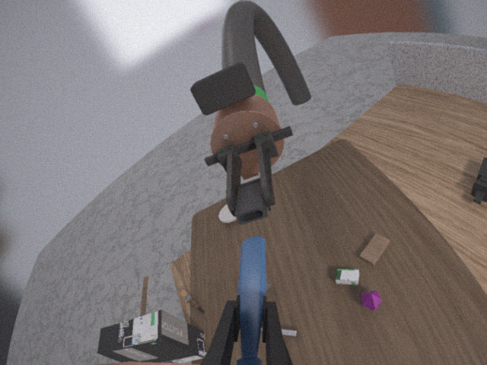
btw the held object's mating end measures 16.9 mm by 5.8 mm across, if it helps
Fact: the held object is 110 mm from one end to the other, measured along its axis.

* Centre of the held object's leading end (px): (253, 238)
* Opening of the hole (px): (251, 216)
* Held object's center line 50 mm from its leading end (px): (251, 300)
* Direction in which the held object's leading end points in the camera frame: [0.05, -0.51, 0.86]
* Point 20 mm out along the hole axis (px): (250, 234)
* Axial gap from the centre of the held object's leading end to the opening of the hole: 17 mm
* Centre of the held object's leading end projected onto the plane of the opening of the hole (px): (253, 223)

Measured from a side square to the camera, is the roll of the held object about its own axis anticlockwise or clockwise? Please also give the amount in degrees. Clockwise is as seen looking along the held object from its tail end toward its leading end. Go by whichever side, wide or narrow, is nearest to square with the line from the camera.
Anticlockwise, 21°

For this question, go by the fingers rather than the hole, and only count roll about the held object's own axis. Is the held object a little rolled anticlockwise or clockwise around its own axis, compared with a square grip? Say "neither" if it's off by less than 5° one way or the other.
Anticlockwise

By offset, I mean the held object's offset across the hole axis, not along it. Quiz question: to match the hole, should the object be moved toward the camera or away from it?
Toward it

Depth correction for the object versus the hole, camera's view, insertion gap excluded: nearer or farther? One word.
nearer
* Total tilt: 0°
